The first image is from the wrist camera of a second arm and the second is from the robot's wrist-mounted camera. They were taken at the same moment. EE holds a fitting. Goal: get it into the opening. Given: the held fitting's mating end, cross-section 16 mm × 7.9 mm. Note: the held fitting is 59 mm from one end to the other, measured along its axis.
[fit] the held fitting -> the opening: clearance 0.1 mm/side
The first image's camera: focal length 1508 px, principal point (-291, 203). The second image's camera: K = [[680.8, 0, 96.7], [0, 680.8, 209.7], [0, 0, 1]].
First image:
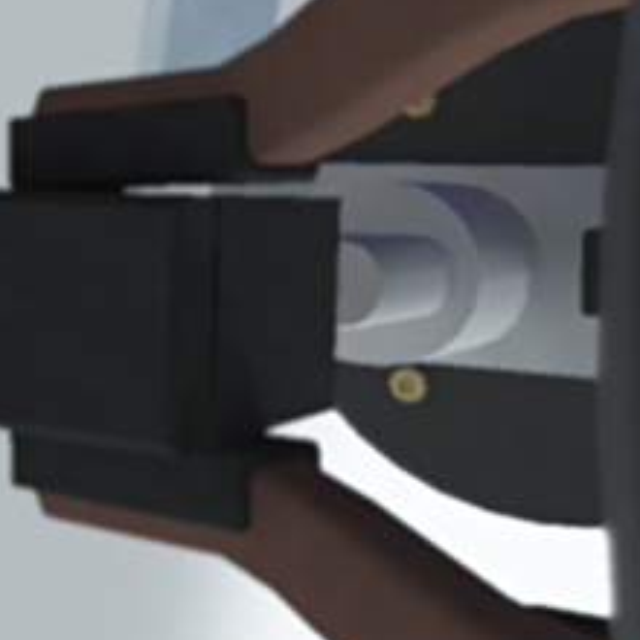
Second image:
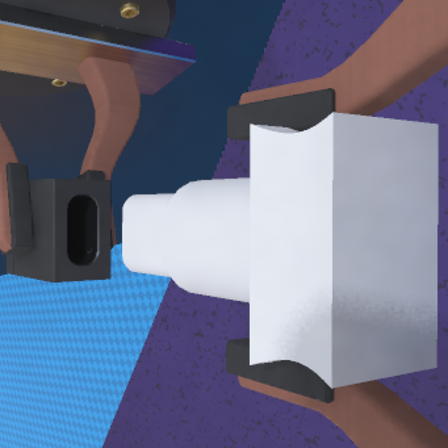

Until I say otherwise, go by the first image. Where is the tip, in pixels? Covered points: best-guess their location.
(291, 280)

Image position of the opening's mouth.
(185, 292)

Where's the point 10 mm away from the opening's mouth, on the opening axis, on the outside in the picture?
(236, 287)

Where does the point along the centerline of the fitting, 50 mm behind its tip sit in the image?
(454, 263)

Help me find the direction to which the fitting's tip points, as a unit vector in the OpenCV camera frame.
[-0.67, 0.00, -0.75]

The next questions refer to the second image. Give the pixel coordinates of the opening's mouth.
(83, 230)

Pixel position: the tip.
(137, 233)

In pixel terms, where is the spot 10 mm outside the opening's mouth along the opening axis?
(105, 231)

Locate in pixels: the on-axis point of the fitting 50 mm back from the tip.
(332, 244)

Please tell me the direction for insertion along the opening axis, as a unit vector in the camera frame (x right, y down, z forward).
[-0.52, 0.00, 0.86]

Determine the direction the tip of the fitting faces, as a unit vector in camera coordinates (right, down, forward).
[-0.52, 0.00, 0.86]

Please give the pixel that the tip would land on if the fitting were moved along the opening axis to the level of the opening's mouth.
(83, 230)

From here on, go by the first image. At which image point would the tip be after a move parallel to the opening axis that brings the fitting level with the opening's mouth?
(184, 292)

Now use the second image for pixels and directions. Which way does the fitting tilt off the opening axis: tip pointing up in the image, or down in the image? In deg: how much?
0°
